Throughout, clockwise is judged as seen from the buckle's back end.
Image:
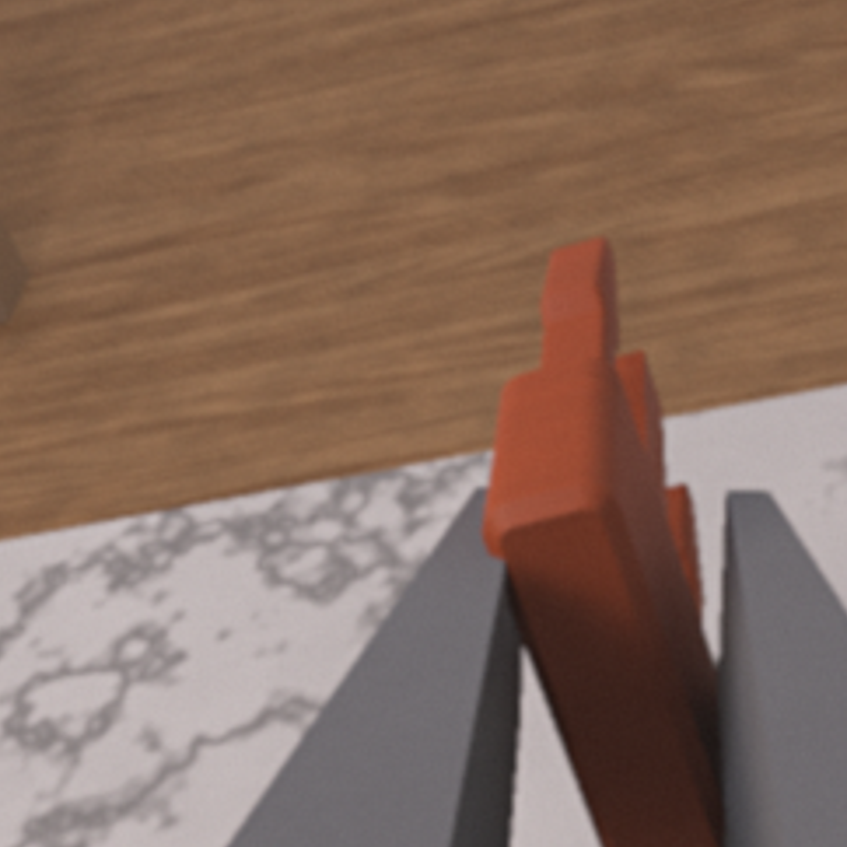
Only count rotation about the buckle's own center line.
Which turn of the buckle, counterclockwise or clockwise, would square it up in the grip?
clockwise
